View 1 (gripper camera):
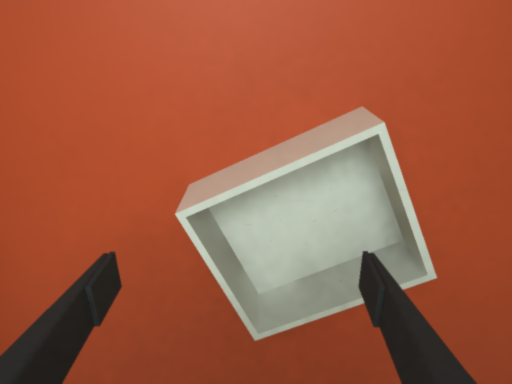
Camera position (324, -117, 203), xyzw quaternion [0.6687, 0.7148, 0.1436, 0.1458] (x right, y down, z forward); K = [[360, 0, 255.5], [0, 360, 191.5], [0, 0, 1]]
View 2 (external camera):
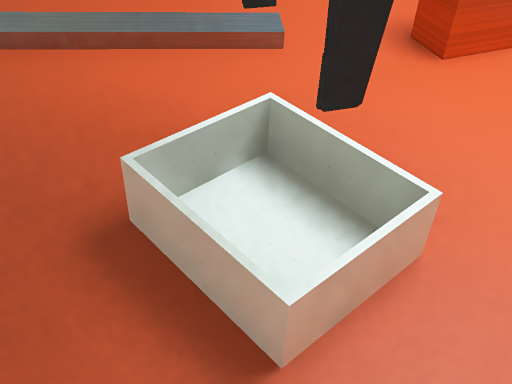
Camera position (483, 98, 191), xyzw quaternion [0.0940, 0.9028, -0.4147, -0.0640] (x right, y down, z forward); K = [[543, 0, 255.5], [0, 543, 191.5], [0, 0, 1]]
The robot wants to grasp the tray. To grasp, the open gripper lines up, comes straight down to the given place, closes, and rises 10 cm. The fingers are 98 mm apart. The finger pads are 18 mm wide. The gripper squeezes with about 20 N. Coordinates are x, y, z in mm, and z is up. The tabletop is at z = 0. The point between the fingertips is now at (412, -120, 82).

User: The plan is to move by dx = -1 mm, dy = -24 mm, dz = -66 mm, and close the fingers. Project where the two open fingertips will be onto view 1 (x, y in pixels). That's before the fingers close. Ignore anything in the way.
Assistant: (118, 196) and (289, 195)

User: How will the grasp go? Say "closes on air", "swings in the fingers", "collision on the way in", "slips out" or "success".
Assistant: success
